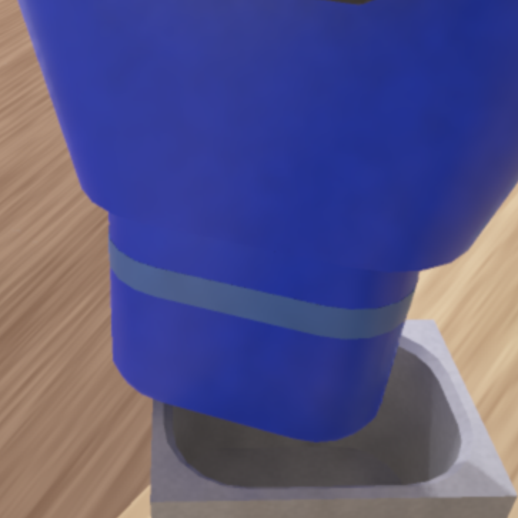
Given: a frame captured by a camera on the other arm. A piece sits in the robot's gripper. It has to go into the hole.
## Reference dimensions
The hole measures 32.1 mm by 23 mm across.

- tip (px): [248, 359]
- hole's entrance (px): [311, 398]
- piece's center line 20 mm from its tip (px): [268, 211]
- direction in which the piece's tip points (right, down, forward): [-0.04, 0.81, 0.59]
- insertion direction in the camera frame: [0.02, 0.79, 0.61]
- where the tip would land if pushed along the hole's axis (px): [248, 371]
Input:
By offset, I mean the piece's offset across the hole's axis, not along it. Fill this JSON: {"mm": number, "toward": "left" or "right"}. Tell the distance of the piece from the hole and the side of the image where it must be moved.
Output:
{"mm": 7.6, "toward": "right"}
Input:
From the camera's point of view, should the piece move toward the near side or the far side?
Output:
Toward the near side.
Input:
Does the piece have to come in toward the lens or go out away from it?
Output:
in
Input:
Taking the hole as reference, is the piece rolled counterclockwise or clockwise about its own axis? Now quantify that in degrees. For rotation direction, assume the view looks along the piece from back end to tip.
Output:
clockwise, 20°
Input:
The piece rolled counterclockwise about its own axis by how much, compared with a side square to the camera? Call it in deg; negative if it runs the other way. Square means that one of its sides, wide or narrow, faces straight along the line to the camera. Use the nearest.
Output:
-10
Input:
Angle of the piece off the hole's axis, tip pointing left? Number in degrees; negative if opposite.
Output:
+3
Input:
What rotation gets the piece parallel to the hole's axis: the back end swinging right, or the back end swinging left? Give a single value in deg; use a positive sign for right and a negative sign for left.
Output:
-3
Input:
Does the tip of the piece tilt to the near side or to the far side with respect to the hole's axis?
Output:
near side
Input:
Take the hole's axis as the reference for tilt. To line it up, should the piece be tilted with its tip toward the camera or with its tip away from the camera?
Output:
Tilt it 2° with its tip away from the camera.
